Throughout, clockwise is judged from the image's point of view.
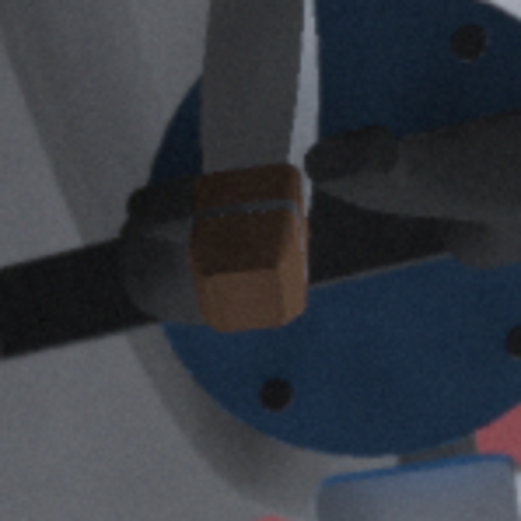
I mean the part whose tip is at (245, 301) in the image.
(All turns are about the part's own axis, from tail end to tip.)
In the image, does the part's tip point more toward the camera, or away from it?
Toward
